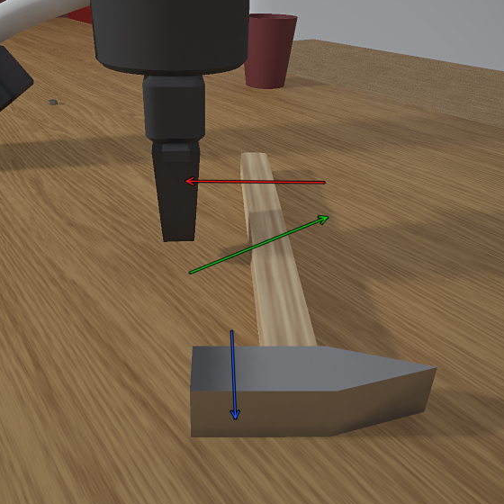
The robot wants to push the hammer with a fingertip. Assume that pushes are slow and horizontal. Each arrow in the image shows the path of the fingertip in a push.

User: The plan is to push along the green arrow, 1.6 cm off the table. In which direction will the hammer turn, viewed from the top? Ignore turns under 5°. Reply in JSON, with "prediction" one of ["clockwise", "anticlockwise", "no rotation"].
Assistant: {"prediction": "clockwise"}
